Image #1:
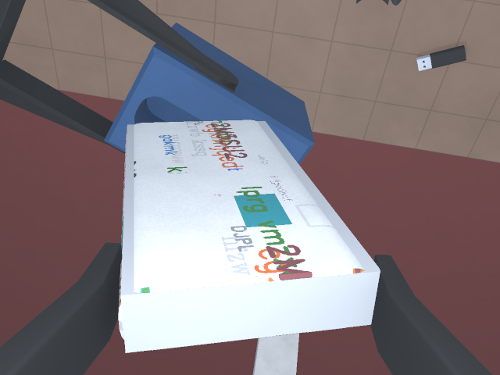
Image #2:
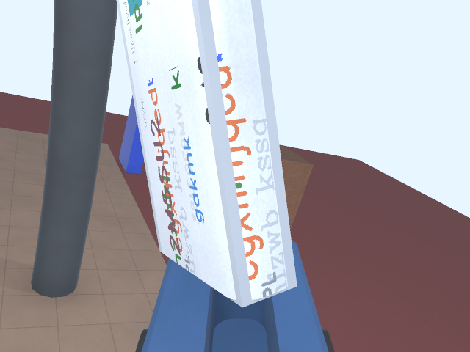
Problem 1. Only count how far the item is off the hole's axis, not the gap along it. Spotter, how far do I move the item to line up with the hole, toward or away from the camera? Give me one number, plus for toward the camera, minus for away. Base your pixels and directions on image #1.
-8 mm
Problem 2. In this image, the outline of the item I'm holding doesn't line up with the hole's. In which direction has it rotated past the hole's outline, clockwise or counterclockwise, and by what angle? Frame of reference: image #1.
Counterclockwise, 29°.
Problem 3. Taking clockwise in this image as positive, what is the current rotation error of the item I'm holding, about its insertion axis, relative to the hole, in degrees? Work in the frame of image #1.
-29°
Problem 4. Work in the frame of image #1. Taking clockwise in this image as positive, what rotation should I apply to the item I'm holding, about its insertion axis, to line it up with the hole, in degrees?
+29°
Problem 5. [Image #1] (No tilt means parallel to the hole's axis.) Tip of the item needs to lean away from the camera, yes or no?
No
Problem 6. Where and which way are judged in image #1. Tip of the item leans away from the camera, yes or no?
Yes
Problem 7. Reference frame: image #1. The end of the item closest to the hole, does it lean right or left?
It leans left.
